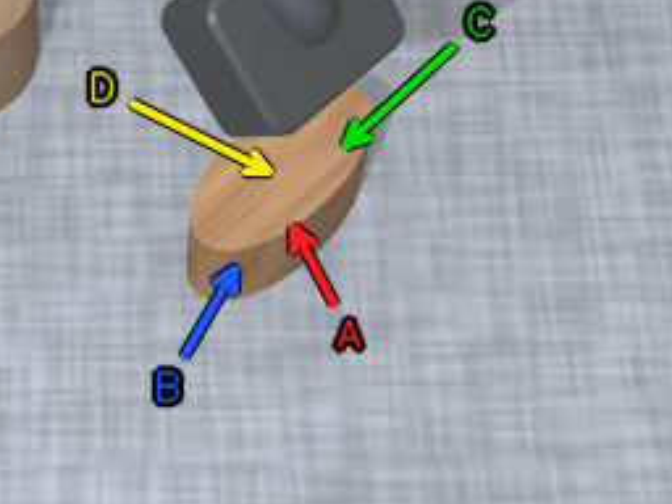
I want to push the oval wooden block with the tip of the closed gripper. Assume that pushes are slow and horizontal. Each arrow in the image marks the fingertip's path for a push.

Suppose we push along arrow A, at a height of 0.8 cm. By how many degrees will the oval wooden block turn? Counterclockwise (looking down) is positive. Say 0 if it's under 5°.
0
